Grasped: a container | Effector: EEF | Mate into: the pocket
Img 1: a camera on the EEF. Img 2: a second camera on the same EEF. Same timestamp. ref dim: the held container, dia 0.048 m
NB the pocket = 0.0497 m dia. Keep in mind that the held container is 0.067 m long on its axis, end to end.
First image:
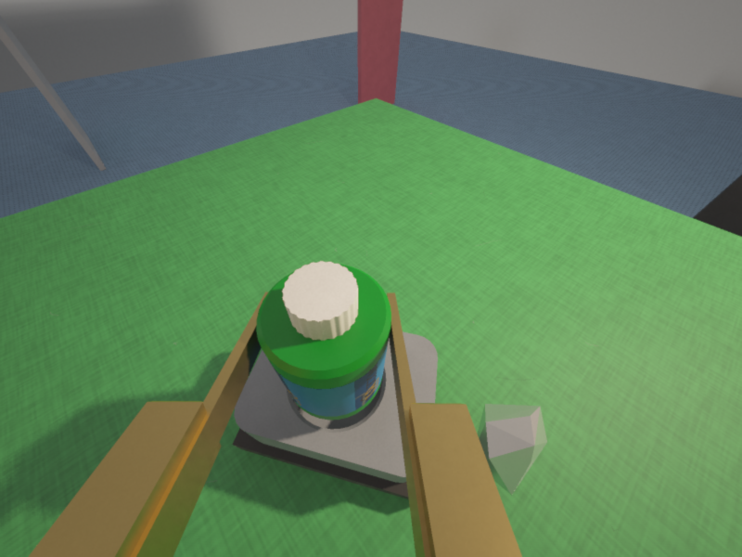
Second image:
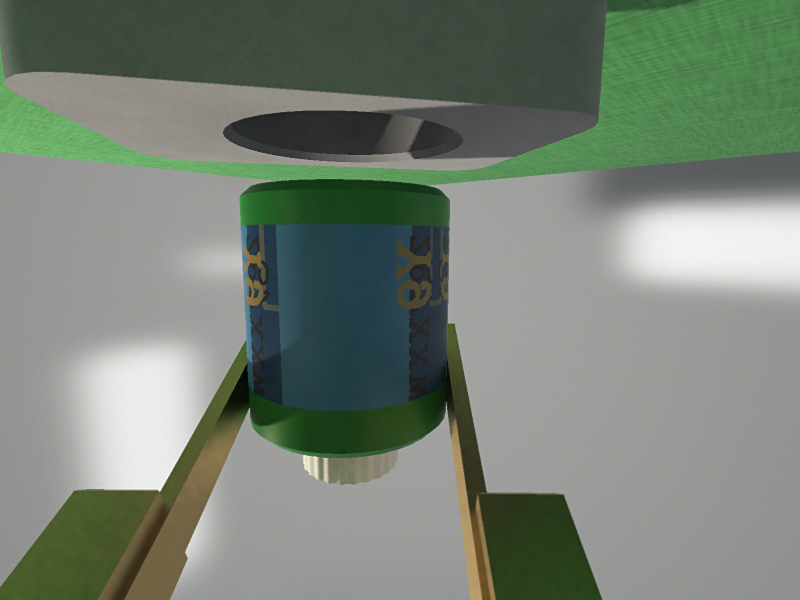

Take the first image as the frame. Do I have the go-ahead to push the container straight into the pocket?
Yes. It's lined up and straight, so push it straight in.
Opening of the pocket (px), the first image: (336, 376)
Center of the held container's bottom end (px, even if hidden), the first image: (335, 368)
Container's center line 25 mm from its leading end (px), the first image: (331, 347)
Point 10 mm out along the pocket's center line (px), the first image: (335, 369)
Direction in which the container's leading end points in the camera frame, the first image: [0.00, 0.64, 0.77]
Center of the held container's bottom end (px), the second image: (347, 191)
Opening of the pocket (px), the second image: (347, 143)
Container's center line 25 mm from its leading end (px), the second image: (349, 297)
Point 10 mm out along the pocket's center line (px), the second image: (347, 187)
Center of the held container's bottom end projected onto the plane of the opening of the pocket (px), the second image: (347, 143)
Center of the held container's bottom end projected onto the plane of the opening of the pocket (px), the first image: (336, 377)
